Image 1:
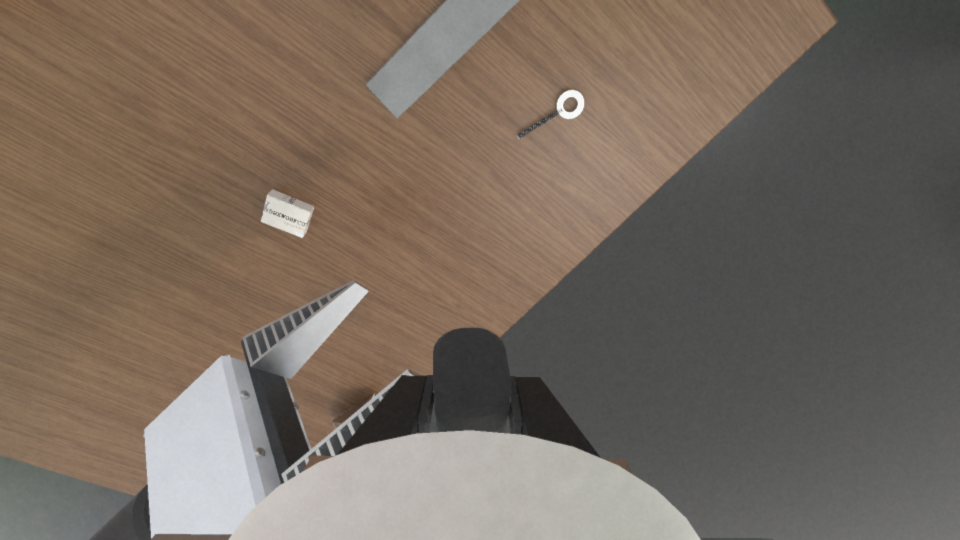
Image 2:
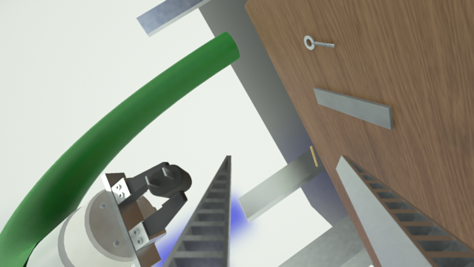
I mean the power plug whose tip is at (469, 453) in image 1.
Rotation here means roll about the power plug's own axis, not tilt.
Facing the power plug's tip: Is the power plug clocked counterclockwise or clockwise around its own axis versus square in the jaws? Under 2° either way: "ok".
Clockwise

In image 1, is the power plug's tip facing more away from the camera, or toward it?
Away

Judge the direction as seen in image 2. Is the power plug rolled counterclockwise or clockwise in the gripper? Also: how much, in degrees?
Clockwise, 5°
